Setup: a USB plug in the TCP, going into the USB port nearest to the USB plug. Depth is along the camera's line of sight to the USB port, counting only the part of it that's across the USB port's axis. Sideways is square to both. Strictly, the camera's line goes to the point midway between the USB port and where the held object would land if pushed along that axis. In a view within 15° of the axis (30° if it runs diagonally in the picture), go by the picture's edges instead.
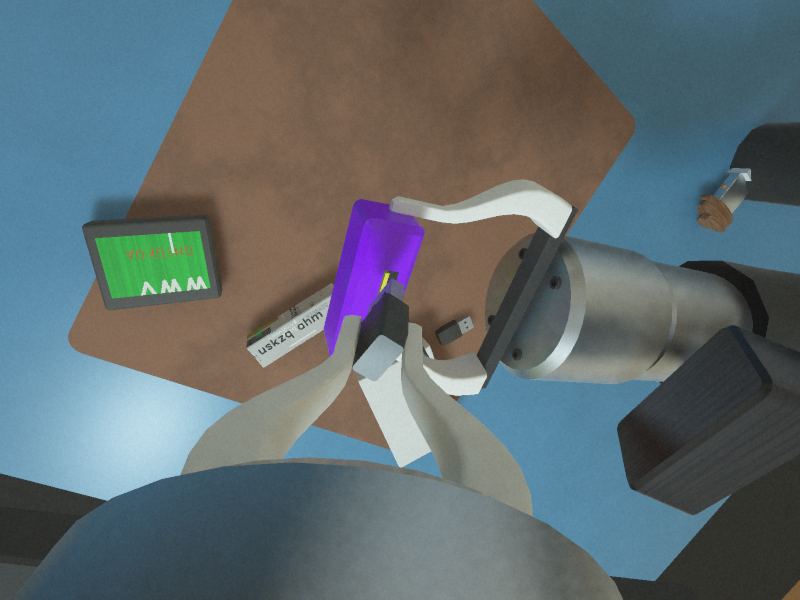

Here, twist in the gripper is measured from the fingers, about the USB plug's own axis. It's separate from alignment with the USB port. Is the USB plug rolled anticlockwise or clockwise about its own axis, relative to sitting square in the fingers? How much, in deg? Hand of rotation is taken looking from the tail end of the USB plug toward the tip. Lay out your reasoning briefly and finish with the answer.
Across its tip, its midline runs from (380, 291) to (392, 300)
Square in the fingers, that would run from (378, 295) to (393, 297)
So it's rolled about 28° clockwise
Final answer: Clockwise, 28 deg
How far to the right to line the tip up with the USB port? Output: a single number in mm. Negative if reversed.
1.3
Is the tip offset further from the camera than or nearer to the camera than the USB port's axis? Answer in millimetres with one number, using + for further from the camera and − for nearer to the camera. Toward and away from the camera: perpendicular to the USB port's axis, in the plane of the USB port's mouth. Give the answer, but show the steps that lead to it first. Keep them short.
Tip at (386, 296), USB port at (386, 287)
Gap along the axis ≈ 11.0 mm
Pushed straight in, it lands at (377, 277)
Its miss has a component of 13.4 px nearer to the camera
Scale that way ≈ 2.58 px/mm
Offset = 13.4 / 2.58 = 5.2 mm
Final answer: -5.2
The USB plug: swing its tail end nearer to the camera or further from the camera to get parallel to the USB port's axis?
Further
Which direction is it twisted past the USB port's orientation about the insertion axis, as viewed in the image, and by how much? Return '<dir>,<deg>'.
clockwise,19
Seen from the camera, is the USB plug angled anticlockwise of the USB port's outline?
No
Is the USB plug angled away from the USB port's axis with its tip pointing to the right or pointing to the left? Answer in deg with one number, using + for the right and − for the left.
15
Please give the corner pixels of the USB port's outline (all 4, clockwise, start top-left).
(384, 270), (399, 272), (388, 304), (374, 303)
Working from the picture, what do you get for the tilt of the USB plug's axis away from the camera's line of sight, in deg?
28 deg
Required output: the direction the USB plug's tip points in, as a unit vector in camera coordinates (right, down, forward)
[0.03, -0.47, 0.88]
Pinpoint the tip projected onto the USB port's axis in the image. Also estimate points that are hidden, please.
(396, 306)
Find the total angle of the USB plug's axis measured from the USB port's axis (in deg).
20 deg
